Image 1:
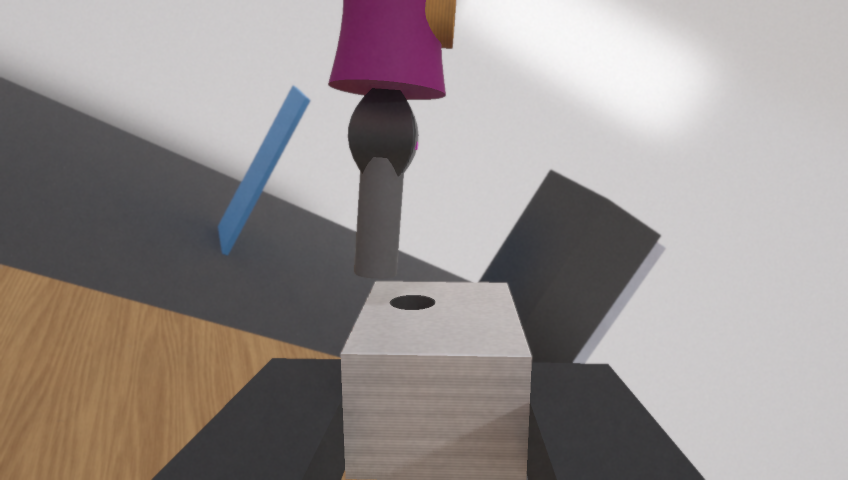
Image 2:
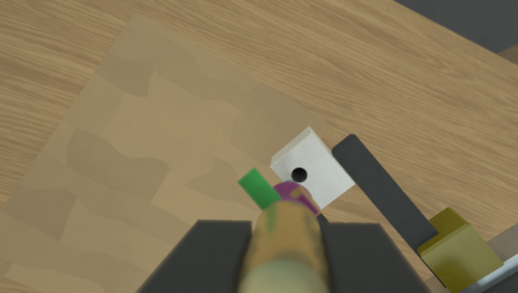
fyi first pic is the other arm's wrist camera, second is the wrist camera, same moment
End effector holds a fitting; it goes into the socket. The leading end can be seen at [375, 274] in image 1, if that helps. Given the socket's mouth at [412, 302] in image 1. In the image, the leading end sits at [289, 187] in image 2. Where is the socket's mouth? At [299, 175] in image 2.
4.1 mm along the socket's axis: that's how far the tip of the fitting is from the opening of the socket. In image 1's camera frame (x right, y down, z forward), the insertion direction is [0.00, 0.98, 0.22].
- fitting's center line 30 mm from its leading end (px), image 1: [390, 53]
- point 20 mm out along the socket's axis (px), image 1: [411, 159]
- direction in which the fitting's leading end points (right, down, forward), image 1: [-0.08, 0.99, 0.12]
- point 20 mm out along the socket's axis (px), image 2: [300, 194]
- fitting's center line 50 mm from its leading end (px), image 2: [286, 238]
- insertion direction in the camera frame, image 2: [0.08, -0.23, 0.97]
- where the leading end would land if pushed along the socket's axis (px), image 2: [289, 183]
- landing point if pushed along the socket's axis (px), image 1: [376, 302]
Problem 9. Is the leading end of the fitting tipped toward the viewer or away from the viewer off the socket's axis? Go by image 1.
toward
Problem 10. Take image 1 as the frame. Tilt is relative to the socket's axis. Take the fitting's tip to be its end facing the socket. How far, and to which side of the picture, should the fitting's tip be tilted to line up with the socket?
5° to the right
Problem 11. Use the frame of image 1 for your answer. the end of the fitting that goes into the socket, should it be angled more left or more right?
right
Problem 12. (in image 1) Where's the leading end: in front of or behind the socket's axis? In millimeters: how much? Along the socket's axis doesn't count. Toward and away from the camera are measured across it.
0 mm
